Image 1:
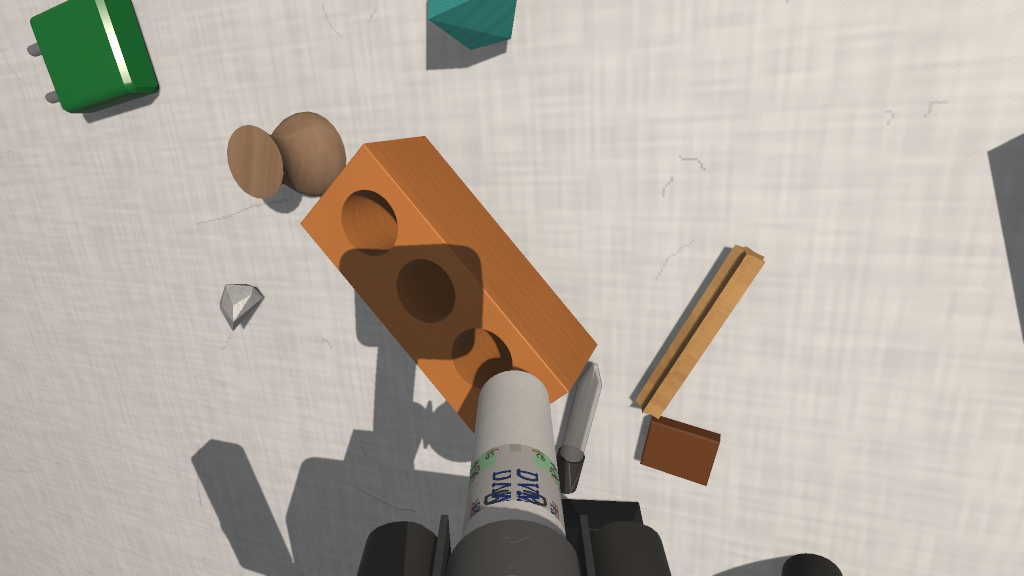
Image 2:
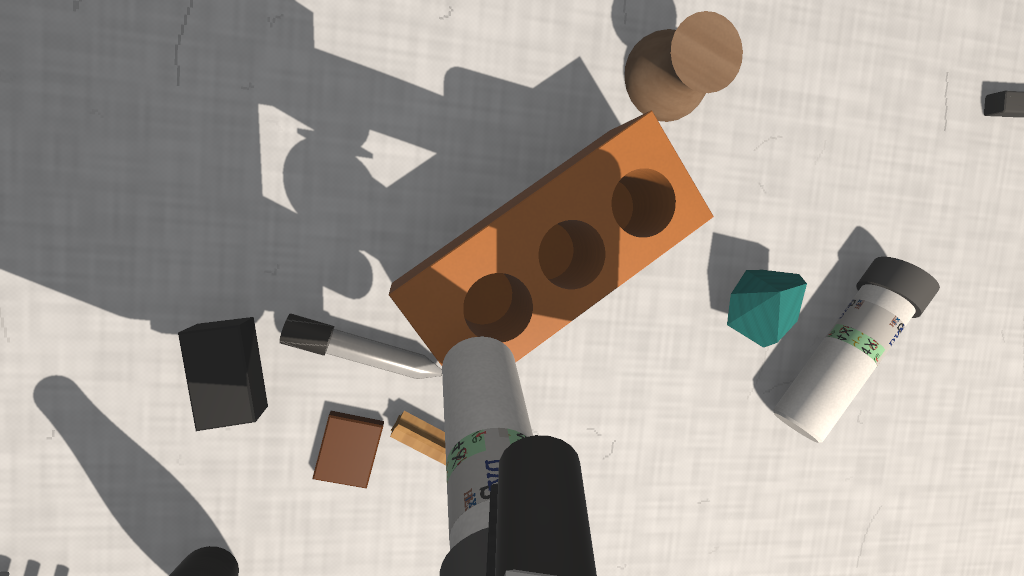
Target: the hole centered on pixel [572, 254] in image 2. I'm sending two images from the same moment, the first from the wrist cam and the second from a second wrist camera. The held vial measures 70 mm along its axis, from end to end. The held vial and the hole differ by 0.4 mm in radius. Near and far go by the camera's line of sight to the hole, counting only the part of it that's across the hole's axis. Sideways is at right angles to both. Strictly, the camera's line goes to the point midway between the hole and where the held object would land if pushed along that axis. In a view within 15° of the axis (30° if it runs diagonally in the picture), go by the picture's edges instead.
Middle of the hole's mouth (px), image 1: [425, 291]
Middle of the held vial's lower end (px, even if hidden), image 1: [513, 400]
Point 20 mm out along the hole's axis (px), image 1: [386, 315]
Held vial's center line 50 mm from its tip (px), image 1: [513, 536]
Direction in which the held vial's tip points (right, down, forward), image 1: [0.00, -0.32, 0.95]
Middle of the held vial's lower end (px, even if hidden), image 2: [478, 365]
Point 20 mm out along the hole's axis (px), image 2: [595, 258]
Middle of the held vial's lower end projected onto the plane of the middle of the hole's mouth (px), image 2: [473, 356]
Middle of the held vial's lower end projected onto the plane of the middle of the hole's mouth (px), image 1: [527, 383]

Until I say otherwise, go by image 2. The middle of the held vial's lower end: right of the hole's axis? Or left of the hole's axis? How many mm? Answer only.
Left, 28.4 mm

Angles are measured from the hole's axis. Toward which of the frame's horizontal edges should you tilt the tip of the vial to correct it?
Toward the bottom edge

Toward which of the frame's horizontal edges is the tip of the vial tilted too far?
Toward the top edge

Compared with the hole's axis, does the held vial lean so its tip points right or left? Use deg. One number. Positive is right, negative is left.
2

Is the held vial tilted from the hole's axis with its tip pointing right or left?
Right

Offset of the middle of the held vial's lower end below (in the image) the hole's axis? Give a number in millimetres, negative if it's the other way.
28.2

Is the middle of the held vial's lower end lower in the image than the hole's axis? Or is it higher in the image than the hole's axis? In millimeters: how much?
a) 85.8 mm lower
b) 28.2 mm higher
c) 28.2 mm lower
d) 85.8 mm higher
c

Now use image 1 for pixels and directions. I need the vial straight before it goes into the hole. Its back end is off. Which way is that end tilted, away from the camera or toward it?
Toward the camera.

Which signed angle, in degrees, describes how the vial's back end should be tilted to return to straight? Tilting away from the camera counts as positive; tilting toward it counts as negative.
+16°

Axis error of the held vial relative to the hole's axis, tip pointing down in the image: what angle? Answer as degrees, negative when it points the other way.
-15
